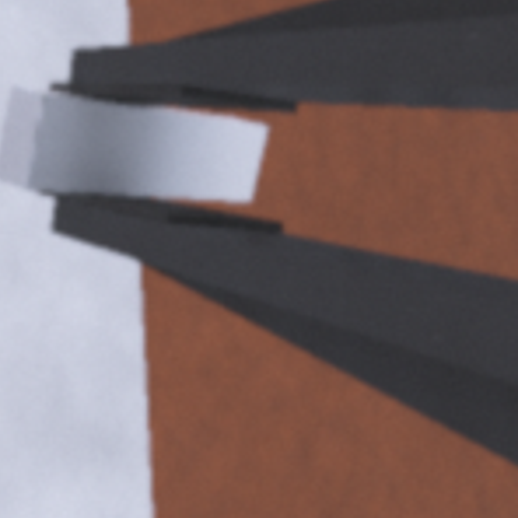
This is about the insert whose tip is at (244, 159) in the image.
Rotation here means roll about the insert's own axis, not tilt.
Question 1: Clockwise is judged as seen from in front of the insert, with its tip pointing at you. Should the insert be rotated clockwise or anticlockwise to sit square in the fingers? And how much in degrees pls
7.5 deg clockwise
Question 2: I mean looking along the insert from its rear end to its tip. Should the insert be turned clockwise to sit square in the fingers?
No
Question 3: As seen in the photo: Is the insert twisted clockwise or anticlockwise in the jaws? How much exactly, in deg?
7.5 deg clockwise
